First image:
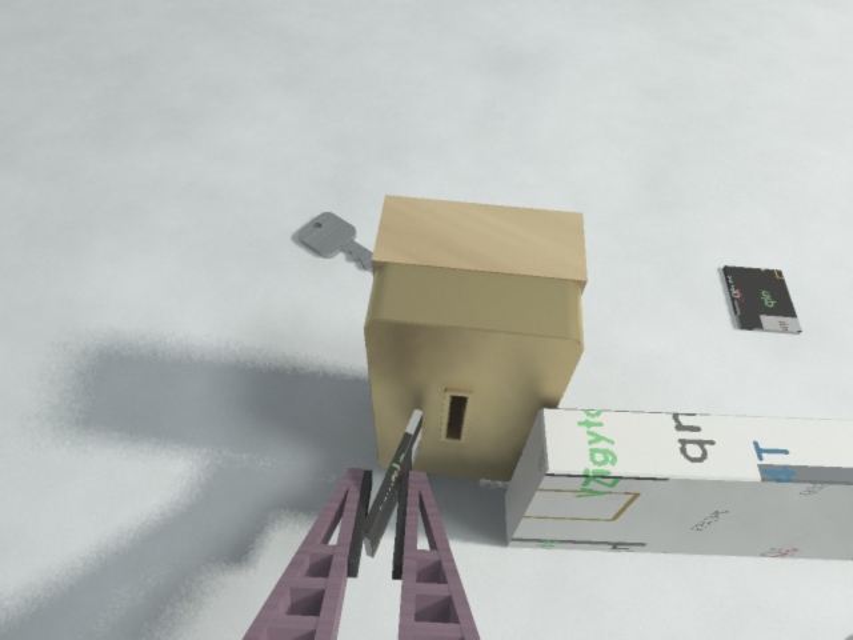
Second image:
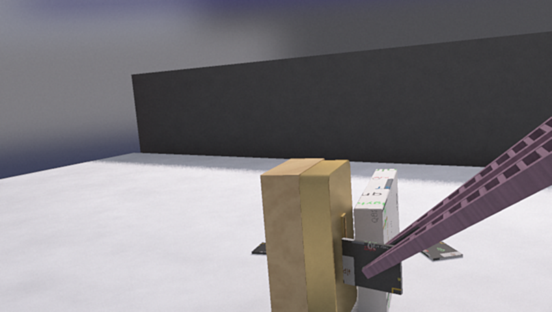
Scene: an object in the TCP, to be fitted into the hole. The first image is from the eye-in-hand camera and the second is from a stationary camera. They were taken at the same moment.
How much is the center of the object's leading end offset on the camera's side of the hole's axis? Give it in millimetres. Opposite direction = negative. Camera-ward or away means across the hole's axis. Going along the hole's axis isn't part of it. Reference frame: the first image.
-7.5
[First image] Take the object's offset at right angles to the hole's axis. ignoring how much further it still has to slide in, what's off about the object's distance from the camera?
it's too far
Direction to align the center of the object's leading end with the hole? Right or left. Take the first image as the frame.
Right
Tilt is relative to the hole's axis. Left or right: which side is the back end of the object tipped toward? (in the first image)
Left
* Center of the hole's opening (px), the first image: (455, 419)
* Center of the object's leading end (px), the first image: (418, 429)
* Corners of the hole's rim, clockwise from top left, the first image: (451, 395), (466, 397), (459, 440), (446, 438)
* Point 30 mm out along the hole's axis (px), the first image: (445, 539)
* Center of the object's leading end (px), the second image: (343, 260)
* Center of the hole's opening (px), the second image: (345, 240)
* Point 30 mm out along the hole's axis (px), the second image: (403, 243)
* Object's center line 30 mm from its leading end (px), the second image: (397, 270)
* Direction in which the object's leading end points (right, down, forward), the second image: [-0.80, -0.04, 0.60]
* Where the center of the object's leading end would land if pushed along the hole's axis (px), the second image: (342, 260)
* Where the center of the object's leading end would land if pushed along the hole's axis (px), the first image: (418, 427)
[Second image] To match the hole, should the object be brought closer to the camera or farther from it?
Farther
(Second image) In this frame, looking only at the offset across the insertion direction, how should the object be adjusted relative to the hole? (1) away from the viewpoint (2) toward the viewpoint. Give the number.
1
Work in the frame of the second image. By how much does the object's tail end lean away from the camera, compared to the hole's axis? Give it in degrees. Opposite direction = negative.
-15
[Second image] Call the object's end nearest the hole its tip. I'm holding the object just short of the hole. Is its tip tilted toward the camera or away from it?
Away from the camera.
